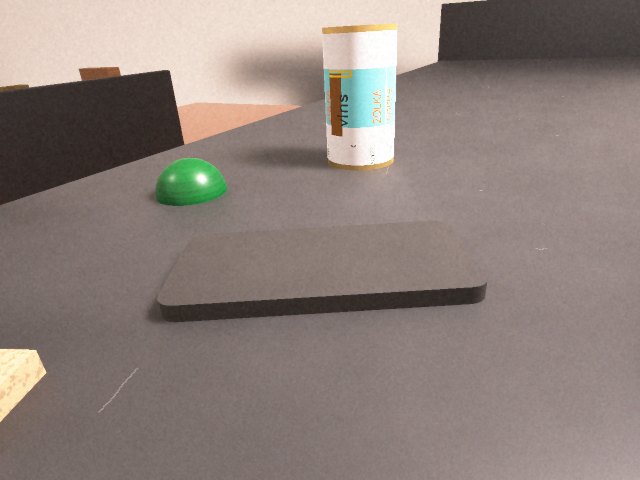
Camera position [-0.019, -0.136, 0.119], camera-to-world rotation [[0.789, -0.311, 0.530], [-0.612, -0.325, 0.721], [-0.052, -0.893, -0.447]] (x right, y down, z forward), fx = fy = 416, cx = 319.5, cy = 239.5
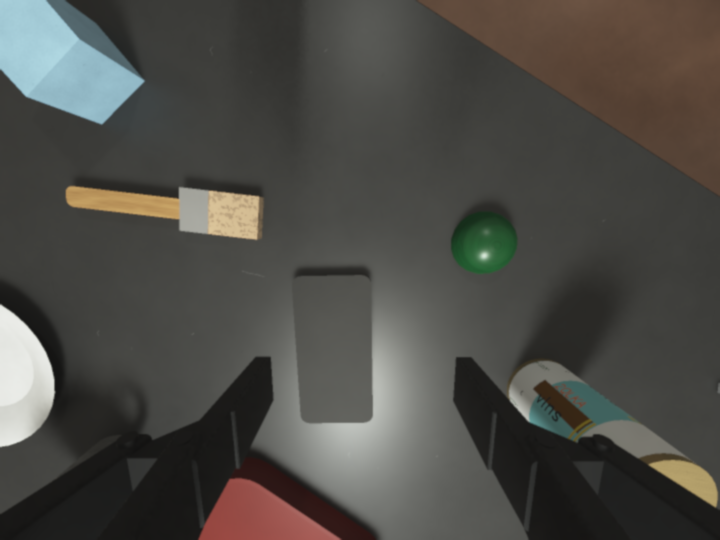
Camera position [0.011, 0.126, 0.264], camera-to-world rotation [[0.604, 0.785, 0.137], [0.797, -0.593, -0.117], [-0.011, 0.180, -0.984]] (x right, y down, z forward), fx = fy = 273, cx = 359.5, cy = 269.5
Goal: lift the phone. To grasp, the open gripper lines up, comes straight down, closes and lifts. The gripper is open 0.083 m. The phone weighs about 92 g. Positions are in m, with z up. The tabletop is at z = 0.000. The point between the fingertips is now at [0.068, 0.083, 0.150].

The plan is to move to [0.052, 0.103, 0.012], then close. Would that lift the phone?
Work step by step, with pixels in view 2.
Open fingertips: [324, 269] and [413, 269]
Their height above the table: 0.012 m
Way in: clear.
Between the pads: nothing. They close 0.003 m short of it.
Answer: No

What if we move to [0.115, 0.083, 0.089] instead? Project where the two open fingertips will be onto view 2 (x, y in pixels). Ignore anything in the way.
[343, 376] and [462, 377]

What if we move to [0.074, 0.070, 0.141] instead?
[265, 390] and [431, 391]

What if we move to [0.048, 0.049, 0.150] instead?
[187, 386] and [366, 386]

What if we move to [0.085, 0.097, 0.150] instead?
[318, 389] and [499, 390]
